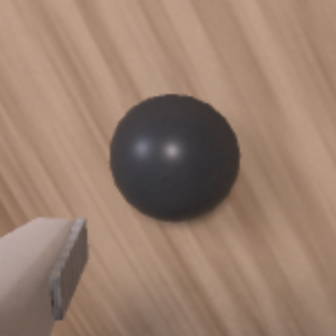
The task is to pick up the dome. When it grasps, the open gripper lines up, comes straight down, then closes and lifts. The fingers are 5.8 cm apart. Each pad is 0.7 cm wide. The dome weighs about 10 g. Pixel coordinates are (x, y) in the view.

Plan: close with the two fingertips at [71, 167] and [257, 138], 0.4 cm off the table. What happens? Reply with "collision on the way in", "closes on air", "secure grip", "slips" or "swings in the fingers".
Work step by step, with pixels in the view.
Way in: clear.
The fingers overlap it by 1.6 cm from their tips.
Width at the pads: 3.8 cm
Once gripped, the pads press on it about 15° from head-on.
Weight: about 10 g
Center of mass: [171, 166], 0.3 cm horizontally from the middle of where it's gripped
The pads can hold that.
Answer: secure grip
